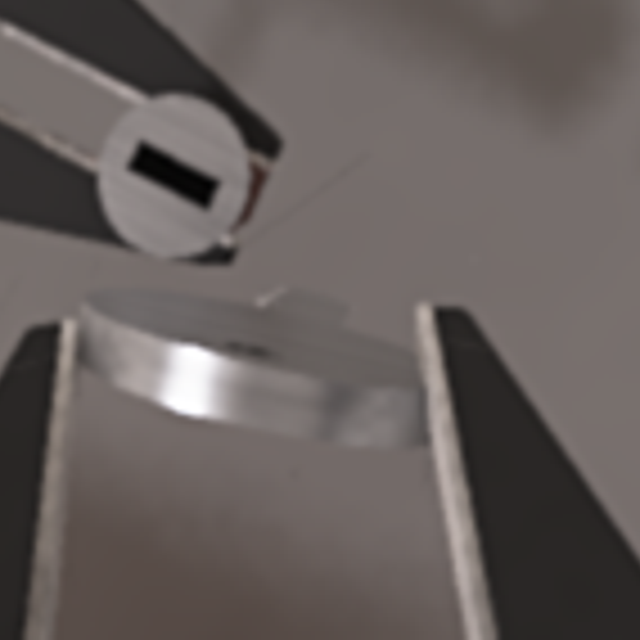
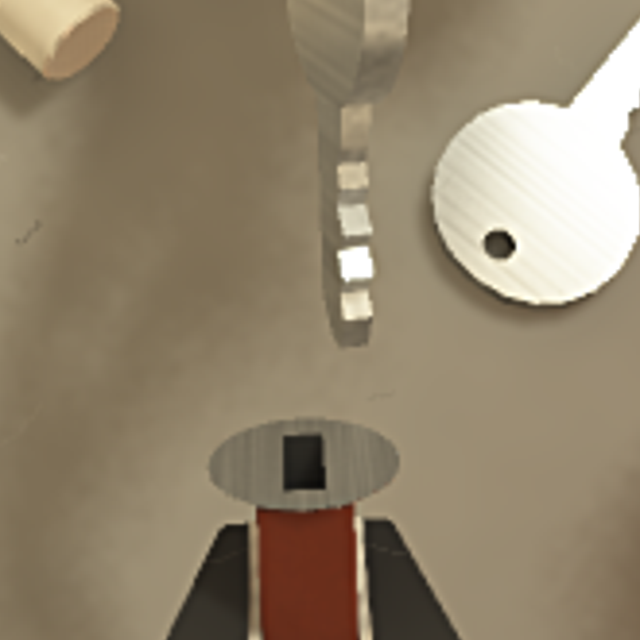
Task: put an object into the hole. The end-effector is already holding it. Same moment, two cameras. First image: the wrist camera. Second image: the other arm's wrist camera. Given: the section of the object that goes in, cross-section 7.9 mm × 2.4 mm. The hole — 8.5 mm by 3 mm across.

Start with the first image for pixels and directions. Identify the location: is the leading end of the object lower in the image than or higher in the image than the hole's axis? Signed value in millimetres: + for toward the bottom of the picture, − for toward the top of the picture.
11
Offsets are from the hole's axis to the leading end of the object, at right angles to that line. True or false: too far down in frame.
True
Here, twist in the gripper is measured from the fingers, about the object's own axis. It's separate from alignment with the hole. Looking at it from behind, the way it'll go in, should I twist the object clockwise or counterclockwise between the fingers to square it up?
counterclockwise
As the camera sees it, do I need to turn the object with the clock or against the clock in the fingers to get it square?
against
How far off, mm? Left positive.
-12 mm
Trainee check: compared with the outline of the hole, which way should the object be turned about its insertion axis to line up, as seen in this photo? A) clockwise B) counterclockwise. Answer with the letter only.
A
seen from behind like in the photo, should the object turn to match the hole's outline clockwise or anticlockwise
clockwise
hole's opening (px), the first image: x=173, y=175
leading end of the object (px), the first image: x=308, y=305
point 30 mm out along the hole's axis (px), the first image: x=110, y=193
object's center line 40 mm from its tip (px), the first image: x=250, y=376
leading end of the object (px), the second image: x=350, y=341
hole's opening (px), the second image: x=304, y=461
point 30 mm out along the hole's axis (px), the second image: x=290, y=56
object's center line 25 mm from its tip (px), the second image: x=341, y=49
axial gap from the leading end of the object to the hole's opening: 3 mm
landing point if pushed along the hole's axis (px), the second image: x=351, y=370
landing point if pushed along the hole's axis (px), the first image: x=310, y=302
